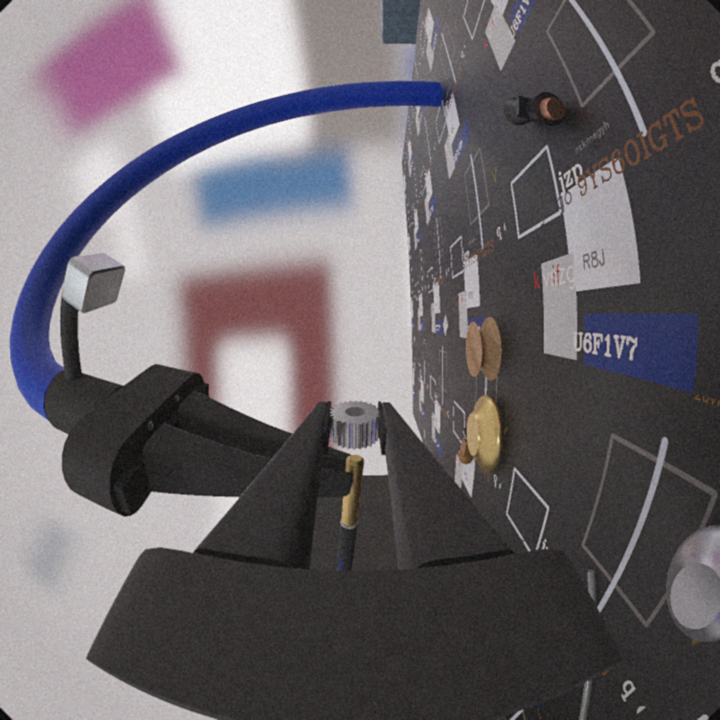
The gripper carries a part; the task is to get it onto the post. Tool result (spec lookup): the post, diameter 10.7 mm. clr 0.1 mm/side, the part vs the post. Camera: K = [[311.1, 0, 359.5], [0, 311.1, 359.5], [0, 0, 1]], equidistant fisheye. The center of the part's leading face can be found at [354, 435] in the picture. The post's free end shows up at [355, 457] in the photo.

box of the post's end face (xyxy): [350, 454, 361, 461]
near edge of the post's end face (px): [355, 461]
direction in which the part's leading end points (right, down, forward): [-0.01, 0.94, 0.33]
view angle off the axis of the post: 52°
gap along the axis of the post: 13.0 mm
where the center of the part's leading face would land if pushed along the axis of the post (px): [353, 453]
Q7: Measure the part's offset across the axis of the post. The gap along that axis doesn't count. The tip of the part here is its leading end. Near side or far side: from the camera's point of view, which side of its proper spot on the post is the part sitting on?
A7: Far side
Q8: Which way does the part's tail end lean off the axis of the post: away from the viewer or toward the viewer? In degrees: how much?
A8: 1° away
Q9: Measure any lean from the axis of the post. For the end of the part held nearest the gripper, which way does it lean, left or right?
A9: left
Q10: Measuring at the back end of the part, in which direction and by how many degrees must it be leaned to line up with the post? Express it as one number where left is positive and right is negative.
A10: -4°
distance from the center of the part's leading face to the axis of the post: 3.9 mm
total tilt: 4°
